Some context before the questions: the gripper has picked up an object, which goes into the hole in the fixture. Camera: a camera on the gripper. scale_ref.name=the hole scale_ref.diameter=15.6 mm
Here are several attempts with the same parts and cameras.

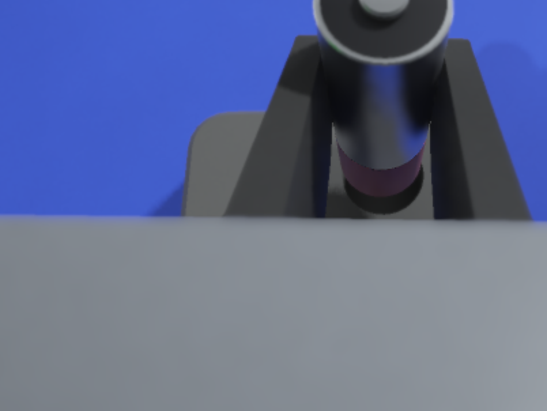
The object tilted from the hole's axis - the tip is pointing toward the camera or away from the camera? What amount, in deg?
0°
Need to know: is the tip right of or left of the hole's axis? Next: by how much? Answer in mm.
Left, 0.5 mm
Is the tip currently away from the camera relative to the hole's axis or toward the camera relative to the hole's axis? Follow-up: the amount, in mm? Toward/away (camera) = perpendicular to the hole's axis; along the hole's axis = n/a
Toward, 0.1 mm

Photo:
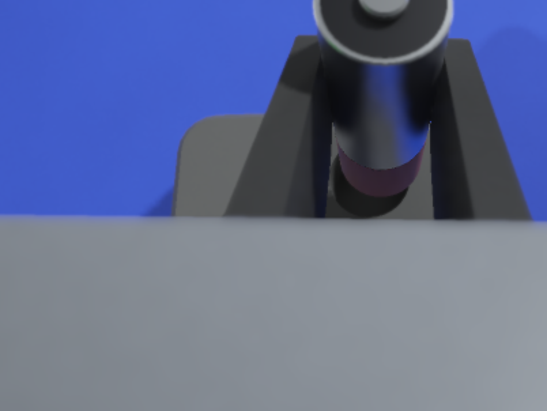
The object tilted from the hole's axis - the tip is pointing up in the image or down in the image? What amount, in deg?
Down, 2°
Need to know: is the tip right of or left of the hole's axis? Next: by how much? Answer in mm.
Right, 2.4 mm
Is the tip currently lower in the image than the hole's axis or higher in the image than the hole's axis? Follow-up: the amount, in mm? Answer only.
Higher, 0.7 mm

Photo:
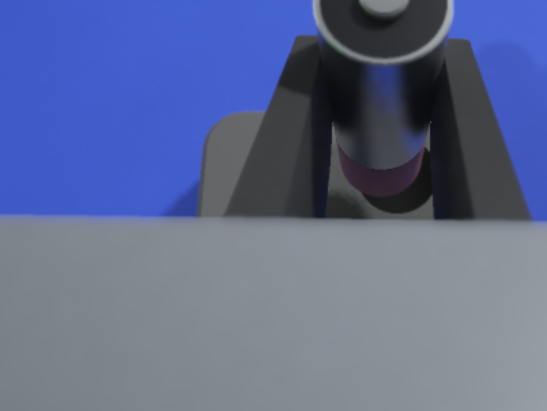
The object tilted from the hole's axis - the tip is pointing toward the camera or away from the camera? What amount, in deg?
0°
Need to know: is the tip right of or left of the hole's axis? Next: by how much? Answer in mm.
Left, 3.2 mm
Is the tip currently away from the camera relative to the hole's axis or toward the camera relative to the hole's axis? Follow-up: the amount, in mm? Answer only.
Toward, 0.5 mm

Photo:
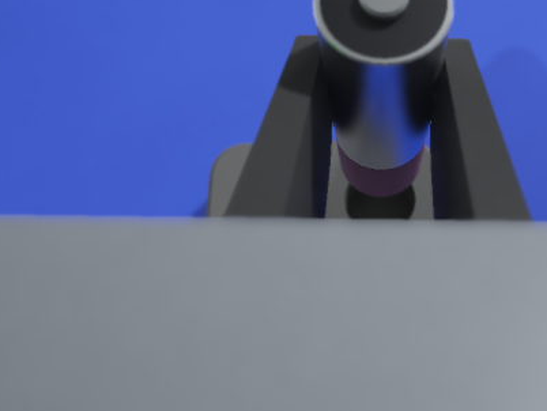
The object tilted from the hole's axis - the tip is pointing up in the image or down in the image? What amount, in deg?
0°
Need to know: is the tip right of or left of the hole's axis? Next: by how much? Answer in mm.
0.0 mm
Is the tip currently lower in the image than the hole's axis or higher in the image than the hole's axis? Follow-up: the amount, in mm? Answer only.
0.0 mm

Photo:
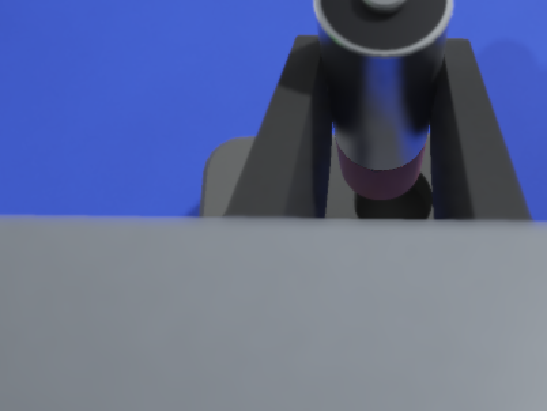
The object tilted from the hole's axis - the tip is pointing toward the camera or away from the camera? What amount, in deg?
Toward, 2°
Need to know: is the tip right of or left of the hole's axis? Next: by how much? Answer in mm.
Left, 2.7 mm
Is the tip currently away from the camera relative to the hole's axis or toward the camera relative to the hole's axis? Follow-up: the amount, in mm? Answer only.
Away, 2.6 mm

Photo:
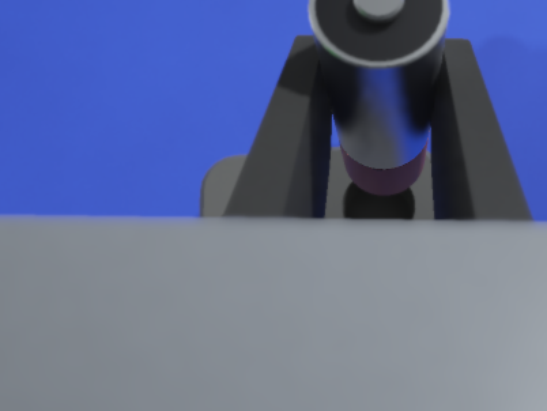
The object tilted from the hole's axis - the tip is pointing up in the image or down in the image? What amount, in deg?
0°
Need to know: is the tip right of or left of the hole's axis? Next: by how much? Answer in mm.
Right, 0.9 mm
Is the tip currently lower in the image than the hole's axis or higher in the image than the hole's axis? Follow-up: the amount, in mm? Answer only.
Higher, 2.9 mm

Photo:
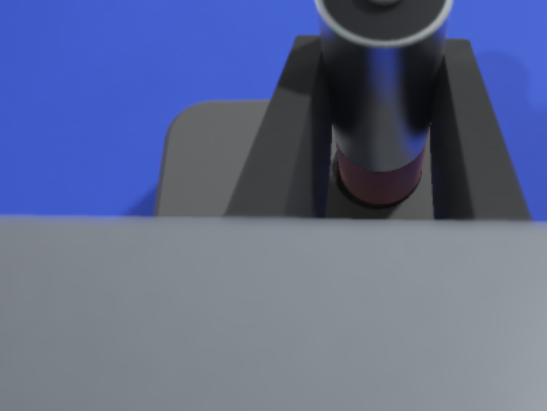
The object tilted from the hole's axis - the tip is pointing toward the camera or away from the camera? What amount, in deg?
0°
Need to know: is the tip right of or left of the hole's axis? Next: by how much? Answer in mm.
Right, 0.5 mm
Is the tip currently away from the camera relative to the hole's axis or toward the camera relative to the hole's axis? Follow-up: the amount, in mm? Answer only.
Away, 0.1 mm

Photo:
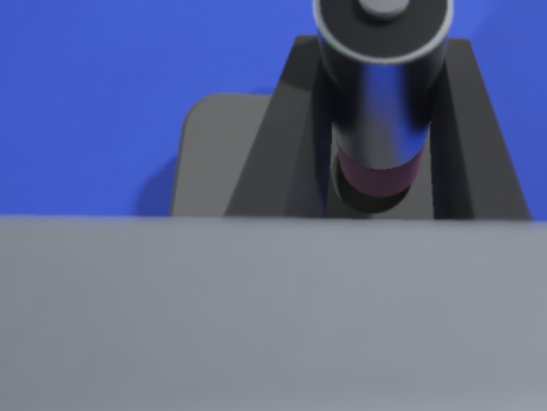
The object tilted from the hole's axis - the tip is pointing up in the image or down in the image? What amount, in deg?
Down, 9°
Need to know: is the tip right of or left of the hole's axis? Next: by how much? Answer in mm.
Right, 1.8 mm
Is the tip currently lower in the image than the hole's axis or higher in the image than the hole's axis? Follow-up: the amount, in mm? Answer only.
Higher, 1.2 mm
